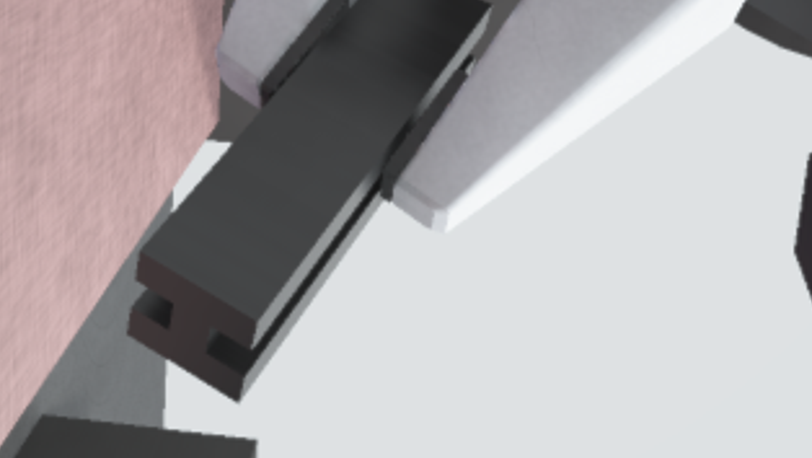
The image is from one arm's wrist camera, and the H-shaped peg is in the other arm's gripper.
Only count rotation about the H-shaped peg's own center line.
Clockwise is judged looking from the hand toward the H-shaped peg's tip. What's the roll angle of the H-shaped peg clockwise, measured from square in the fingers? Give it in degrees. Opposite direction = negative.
5

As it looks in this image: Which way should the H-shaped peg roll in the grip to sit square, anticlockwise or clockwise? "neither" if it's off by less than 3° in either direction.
Clockwise
